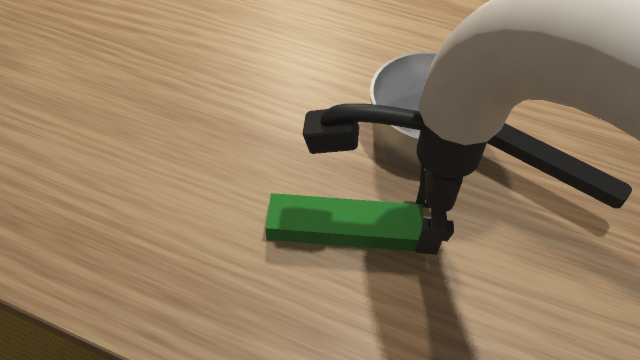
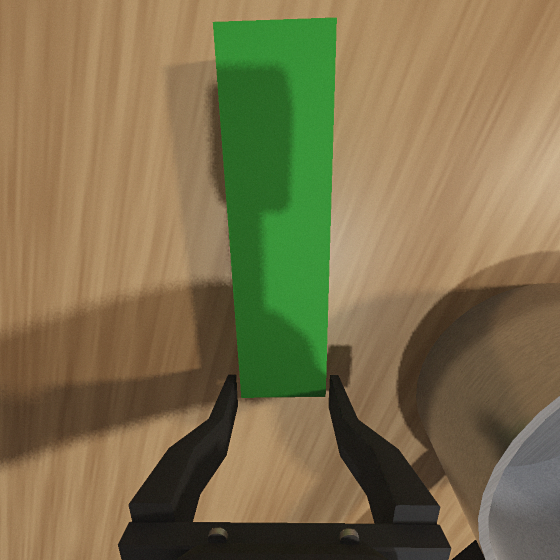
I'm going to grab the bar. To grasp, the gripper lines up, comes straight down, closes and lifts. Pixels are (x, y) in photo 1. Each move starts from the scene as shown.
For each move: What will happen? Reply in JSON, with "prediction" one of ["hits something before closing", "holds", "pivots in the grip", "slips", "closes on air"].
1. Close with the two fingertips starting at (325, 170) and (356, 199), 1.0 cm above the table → {"prediction": "hits something before closing"}
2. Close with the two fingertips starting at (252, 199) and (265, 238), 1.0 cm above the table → {"prediction": "slips"}
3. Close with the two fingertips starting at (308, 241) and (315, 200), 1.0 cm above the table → {"prediction": "holds"}
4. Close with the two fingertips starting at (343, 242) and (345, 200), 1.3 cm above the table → {"prediction": "holds"}
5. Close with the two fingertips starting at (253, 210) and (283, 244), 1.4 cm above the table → {"prediction": "slips"}
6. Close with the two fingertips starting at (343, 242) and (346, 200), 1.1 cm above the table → {"prediction": "holds"}
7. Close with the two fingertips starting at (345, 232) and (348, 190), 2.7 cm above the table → {"prediction": "closes on air"}
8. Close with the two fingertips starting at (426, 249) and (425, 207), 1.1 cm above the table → {"prediction": "holds"}
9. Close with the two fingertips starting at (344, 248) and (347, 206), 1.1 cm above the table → {"prediction": "hits something before closing"}
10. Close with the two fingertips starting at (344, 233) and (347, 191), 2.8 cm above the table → {"prediction": "closes on air"}
